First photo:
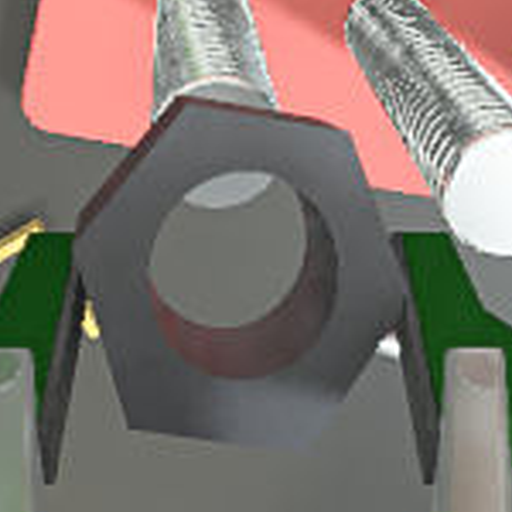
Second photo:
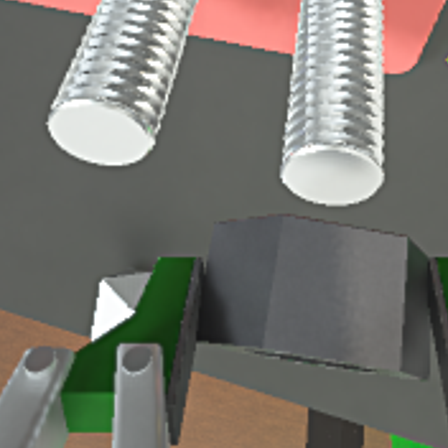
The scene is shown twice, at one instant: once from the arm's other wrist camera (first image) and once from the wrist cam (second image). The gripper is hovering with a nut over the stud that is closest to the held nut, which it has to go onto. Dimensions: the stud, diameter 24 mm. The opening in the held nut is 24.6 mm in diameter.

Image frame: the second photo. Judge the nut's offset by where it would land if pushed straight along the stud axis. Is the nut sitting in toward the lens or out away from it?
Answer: in
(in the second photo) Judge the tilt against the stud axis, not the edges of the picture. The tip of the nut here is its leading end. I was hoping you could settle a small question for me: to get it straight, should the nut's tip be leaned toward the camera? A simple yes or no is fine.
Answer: No
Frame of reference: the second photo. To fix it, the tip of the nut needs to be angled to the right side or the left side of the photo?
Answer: It needs to be angled to the left side.
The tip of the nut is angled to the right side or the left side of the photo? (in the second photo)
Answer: It is angled to the right side.
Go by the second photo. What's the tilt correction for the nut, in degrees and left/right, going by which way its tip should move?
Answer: 3.6° left
